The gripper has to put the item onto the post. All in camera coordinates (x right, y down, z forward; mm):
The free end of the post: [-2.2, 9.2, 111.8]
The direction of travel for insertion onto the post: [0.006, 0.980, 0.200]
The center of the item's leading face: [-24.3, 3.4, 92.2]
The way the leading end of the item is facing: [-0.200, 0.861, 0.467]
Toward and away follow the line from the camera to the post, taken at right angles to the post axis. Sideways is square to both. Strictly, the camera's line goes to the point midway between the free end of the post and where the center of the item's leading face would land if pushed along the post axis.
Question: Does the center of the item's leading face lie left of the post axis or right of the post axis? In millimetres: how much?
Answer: Left, 24.3 mm

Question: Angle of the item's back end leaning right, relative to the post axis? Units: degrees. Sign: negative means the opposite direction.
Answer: 9

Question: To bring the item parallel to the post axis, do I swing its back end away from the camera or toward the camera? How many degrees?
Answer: Away, 18°

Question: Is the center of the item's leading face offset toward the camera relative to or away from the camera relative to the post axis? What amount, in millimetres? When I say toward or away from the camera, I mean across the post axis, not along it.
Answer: Toward, 15.0 mm
